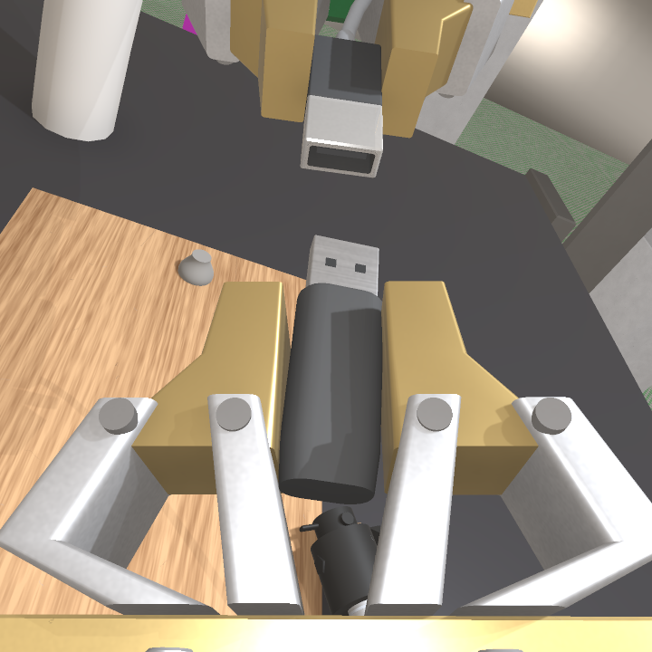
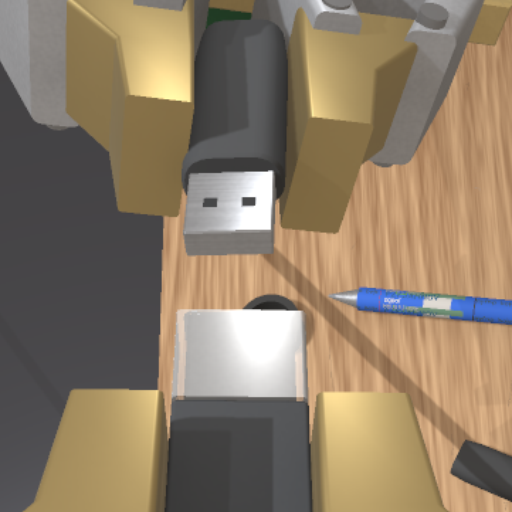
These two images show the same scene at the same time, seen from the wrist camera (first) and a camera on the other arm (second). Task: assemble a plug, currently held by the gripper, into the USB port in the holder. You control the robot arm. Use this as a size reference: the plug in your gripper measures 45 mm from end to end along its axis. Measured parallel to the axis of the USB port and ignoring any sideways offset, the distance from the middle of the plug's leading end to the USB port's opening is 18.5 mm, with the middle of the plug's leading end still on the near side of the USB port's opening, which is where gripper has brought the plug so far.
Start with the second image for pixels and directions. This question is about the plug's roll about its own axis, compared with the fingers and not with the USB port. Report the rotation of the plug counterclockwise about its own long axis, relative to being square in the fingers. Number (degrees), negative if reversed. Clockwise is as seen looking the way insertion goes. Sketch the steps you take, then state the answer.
Across its tip, its midline runs from (184, 245) to (273, 243)
Square in the fingers, that would run from (184, 237) to (272, 250)
So it's rolled about 13° clockwise
Final answer: -13
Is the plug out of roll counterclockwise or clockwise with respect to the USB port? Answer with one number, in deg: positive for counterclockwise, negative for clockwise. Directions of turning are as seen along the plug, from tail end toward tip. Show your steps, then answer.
Across its tip, its midline runs from (184, 245) to (273, 243)
Matched to the USB port, that would run from (184, 242) to (273, 245)
So it's rolled about 5° clockwise
Final answer: -5
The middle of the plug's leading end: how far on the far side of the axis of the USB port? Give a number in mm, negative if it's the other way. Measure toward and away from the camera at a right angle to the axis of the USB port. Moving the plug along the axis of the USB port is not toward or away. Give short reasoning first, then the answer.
The second image: tip at (228, 244), USB port at (240, 328)
The first image: tip at (344, 248), USB port at (340, 159)
Let g be the gap along the axis, d the offset away from the second image's camera, and s the offset to the right in the second image
s ≈ -1.7 mm
In the second image it looks 11.3 mm out along the axis: 0.76 g - 0.65 d - 0.01 s = 11.3
In the first image it looks 15.5 mm out along the axis: 0.66 g + 0.74 d - 0.09 s = 15.5
Solving: g = 18.5 mm, d = 4.3 mm
Final answer: 4.3
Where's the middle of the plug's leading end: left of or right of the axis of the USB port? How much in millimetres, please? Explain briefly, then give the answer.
Tip at (228, 244), USB port at (240, 328)
Gap along the axis ≈ 18.5 mm
Pushed straight in, it lands at (226, 350)
Its miss has a component of 14.3 px left
Scale that way ≈ 8.18 px/mm
Offset = 14.3 / 8.18 = 1.7 mm
Final answer: 1.7 mm left
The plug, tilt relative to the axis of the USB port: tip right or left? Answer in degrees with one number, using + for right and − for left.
-2
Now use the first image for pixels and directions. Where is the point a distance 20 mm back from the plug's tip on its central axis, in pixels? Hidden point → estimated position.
(337, 342)
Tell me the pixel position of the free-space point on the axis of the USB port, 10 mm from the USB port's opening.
(339, 197)
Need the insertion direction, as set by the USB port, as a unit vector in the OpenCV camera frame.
[0.04, -0.84, 0.54]
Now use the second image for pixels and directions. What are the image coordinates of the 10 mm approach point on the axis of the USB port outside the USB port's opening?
(241, 268)
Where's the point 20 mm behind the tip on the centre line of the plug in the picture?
(235, 146)
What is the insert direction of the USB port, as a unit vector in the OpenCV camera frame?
[-0.01, 0.84, -0.55]
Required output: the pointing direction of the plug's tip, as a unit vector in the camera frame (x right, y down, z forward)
[-0.05, 0.83, -0.55]
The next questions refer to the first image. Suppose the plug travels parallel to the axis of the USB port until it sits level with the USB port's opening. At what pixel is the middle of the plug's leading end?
(346, 176)
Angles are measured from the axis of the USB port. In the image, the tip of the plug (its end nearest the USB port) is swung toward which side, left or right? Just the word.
right
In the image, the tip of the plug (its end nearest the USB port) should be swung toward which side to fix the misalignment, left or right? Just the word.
left
